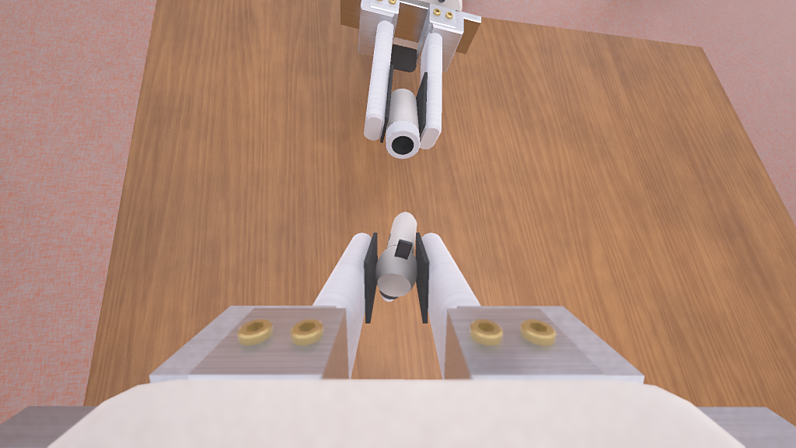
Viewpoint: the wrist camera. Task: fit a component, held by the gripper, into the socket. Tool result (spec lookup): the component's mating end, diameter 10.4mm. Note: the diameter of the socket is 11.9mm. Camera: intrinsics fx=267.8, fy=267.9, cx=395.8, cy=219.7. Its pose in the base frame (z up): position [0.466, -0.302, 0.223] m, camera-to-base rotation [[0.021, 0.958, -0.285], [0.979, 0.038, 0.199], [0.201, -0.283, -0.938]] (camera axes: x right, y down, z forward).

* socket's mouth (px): (402, 145)
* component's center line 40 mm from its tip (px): (396, 268)
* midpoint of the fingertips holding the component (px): (396, 255)
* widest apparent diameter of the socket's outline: 22 px
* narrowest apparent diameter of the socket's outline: 19 px
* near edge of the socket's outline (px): (402, 135)
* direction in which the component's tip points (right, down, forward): [0.13, -0.56, 0.82]
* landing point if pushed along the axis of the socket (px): (405, 186)

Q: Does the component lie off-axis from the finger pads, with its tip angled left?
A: no

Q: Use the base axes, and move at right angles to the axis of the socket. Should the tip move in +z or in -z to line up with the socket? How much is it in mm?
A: +z, 26.8 mm

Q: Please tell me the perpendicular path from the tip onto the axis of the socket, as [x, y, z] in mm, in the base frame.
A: [-11.0, -7.3, 26.8]

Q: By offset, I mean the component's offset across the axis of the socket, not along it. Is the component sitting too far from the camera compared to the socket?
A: Yes

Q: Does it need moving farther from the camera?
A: No.

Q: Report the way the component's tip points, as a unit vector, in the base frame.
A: [-0.77, 0.27, -0.58]

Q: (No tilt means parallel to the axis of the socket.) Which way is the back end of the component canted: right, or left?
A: It's canted left.

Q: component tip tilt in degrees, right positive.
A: 7

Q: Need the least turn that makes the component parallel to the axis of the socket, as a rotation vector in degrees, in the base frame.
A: [-2, 16, 10]

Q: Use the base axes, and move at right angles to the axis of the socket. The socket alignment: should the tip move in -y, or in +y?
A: -y

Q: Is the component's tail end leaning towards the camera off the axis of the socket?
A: yes
